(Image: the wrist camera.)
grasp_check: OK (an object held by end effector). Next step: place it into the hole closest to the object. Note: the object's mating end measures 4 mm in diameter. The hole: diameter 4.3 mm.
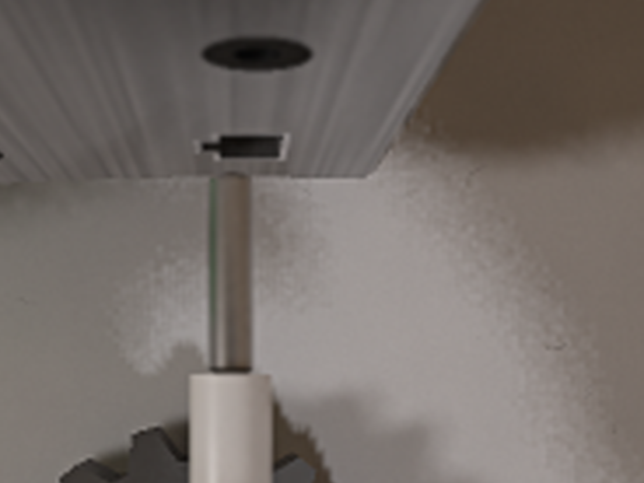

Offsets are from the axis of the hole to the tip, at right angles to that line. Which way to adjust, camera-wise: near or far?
Near.
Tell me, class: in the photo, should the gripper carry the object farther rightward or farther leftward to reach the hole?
It should carry it farther rightward.
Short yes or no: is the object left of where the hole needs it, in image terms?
Yes
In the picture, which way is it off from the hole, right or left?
left
